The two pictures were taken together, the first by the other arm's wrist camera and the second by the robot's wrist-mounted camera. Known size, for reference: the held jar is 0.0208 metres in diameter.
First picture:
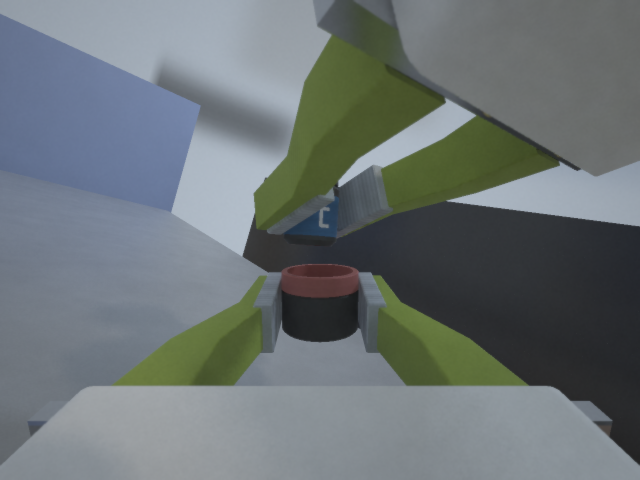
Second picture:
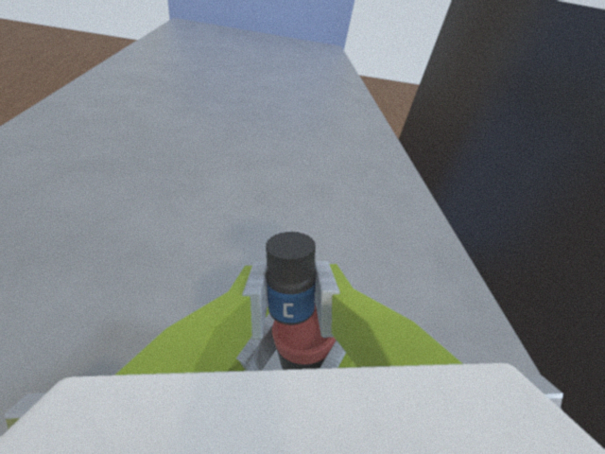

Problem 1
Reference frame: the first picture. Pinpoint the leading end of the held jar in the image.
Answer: (309, 245)
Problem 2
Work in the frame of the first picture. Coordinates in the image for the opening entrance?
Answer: (319, 270)
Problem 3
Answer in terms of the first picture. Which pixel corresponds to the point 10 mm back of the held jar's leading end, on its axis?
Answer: (311, 219)
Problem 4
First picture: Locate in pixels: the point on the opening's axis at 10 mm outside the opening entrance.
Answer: (319, 245)
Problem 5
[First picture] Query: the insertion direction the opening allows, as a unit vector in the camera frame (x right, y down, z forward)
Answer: [0.00, 1.00, 0.10]
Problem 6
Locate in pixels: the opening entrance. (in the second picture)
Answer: (304, 324)
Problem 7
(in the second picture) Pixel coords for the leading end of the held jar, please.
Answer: (291, 310)
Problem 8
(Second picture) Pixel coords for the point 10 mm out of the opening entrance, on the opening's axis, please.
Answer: (302, 310)
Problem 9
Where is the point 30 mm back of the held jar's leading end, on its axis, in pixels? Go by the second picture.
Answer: (290, 256)
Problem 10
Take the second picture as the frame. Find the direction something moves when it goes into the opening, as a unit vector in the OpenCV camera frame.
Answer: [0.11, 0.82, 0.56]
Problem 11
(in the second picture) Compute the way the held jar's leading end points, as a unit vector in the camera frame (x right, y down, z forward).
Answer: [-0.01, 0.86, 0.51]
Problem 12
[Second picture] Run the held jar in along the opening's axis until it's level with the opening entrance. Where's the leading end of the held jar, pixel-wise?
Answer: (294, 325)
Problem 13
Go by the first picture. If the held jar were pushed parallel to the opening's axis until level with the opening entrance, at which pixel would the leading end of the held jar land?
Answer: (309, 271)
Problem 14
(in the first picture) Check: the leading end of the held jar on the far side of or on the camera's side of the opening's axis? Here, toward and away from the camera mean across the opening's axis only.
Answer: Camera's side
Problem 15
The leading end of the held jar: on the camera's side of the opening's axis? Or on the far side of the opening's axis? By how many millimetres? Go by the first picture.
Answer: Camera's side, 2.5 mm
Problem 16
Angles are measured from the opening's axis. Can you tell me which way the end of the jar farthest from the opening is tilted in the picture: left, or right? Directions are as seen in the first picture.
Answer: Right
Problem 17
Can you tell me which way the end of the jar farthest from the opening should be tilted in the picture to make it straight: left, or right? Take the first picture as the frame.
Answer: Left
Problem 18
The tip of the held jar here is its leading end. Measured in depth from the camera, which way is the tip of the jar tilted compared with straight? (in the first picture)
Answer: Toward the camera
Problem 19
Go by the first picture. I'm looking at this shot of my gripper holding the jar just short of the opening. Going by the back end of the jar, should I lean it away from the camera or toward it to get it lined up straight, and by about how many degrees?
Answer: Toward the camera, 7.2°
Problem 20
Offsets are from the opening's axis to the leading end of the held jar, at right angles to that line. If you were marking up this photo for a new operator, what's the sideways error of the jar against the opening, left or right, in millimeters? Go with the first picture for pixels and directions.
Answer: Left, 4.1 mm
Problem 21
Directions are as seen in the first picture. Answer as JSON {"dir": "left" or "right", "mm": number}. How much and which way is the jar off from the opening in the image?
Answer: {"dir": "left", "mm": 4.1}
